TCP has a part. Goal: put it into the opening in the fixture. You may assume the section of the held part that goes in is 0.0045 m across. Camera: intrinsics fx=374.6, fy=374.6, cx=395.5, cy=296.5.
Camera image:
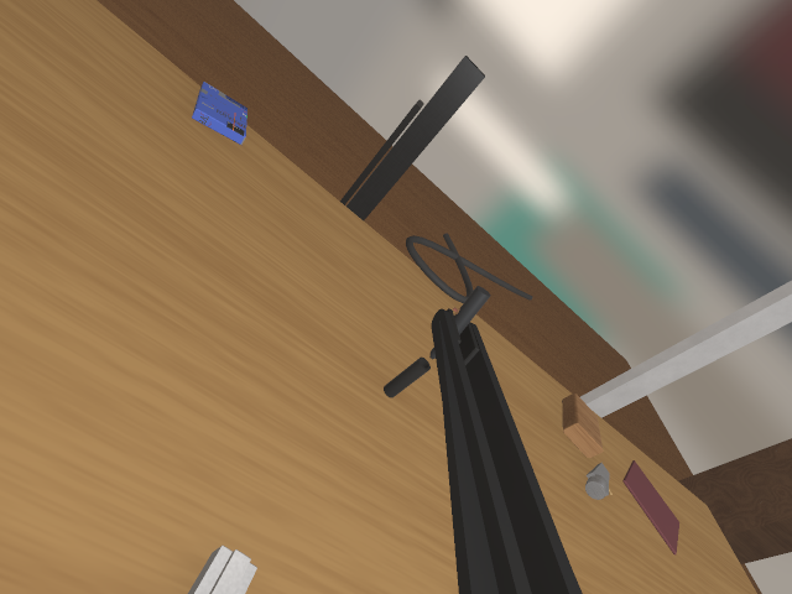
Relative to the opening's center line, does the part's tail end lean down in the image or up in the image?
up

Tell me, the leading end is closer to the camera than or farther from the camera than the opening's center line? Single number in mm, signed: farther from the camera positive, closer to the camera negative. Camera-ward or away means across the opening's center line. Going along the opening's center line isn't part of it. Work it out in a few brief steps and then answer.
Leading end at [431, 357], opening at [424, 363]
Gap along the axis ≈ 4.5 mm
Pushed straight in, it lands at [425, 362]
Its miss has a component of 1.2 px farther from the camera
Scale that way ≈ 1.07 px/mm
Offset = 1.2 / 1.07 = 1.1 mm
Final answer: +1.1

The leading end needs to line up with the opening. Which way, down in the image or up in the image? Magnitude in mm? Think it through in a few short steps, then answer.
Leading end at [431, 357], opening at [424, 363]
Gap along the axis ≈ 4.5 mm
Pushed straight in, it lands at [425, 362]
Its miss has a component of 0.6 px up in the image
Scale that way ≈ 2.07 px/mm
Offset = 0.6 / 2.07 = 0.3 mm
Final answer: 0.3 mm down

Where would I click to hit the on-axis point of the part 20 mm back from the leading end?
[455, 327]

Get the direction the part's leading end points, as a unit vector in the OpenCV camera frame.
[-0.51, 0.76, 0.40]

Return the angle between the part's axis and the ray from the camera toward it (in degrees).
62

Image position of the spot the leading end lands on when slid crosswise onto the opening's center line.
[431, 358]
